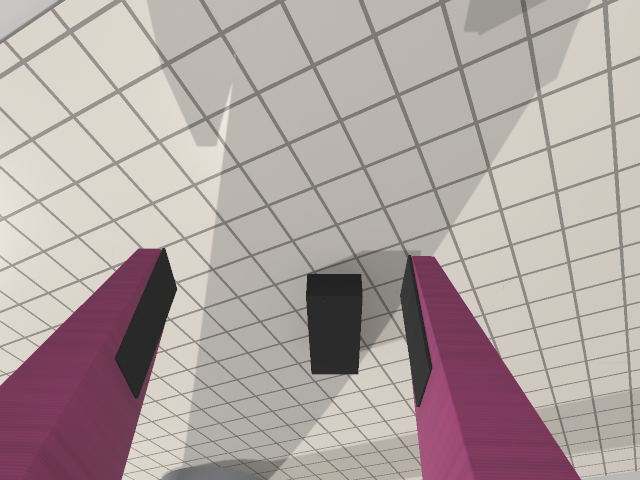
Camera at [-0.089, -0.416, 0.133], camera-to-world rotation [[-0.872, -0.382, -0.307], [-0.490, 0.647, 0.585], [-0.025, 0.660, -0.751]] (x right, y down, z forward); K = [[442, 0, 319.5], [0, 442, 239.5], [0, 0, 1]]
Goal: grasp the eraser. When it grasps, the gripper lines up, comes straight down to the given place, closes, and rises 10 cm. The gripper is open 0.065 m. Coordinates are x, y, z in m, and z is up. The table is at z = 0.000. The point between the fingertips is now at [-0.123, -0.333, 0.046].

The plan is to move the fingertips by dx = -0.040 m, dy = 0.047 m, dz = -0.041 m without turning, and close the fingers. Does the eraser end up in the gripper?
Yes

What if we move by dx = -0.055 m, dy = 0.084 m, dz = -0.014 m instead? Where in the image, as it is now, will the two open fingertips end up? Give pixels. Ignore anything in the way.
[244, 404] and [387, 408]

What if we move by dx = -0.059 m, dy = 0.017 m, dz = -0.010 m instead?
[325, 337] and [505, 343]

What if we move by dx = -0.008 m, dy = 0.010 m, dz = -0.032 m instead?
[211, 231] and [395, 236]

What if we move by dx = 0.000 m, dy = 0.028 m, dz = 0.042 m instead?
[91, 457] and [354, 465]

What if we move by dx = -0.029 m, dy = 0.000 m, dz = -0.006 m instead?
[268, 288] and [477, 294]

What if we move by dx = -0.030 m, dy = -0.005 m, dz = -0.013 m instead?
[281, 264] and [486, 270]

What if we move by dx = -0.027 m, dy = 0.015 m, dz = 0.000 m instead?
[241, 329] and [445, 334]
